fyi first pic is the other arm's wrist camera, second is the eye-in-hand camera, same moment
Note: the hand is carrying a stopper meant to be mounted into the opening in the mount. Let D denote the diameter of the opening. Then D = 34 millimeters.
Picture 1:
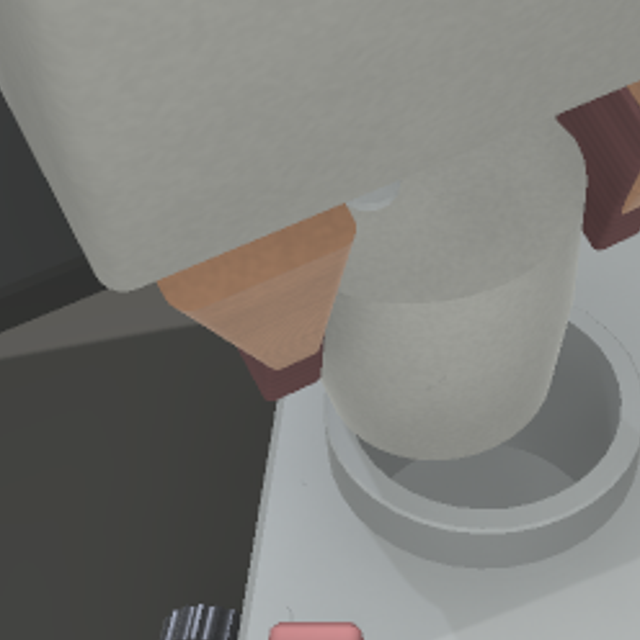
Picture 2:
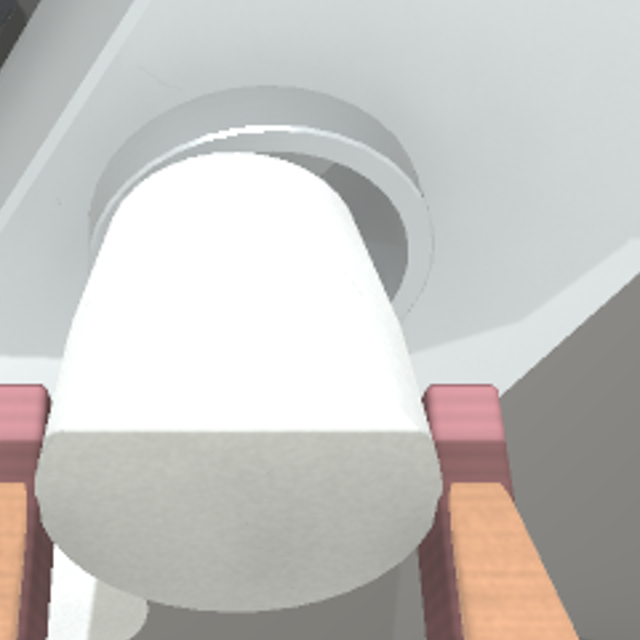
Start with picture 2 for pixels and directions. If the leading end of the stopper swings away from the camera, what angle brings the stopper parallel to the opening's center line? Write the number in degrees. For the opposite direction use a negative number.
-1

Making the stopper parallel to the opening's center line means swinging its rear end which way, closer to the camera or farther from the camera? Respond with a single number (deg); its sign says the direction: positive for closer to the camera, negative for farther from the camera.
-1

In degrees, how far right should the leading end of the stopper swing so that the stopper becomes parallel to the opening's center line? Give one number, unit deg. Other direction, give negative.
-3

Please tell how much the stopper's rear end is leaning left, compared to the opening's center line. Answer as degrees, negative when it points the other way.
+3

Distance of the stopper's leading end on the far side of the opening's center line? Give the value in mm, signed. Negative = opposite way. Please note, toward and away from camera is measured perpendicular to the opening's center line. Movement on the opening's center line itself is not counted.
-5.4

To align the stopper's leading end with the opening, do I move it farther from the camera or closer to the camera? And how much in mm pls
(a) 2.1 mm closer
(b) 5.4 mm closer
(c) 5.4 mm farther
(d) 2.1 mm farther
c
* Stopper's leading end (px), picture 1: (440, 368)
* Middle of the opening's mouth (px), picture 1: (485, 396)
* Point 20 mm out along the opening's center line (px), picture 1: (489, 285)
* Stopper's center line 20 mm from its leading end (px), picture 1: (428, 258)
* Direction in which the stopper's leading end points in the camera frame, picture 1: [0.00, 0.64, 0.77]
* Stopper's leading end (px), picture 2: (232, 253)
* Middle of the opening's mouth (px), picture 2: (262, 269)
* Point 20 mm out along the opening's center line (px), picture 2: (282, 405)
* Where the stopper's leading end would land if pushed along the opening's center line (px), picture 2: (230, 238)
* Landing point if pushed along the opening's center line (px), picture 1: (440, 381)

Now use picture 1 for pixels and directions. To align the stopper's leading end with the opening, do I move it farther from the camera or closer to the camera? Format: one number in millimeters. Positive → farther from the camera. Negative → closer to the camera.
-2.4

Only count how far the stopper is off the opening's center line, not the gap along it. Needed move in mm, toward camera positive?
2.4 mm

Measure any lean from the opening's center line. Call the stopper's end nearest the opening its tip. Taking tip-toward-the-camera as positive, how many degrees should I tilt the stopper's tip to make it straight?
2 degrees

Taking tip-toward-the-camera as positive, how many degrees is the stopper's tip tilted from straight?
-2 degrees
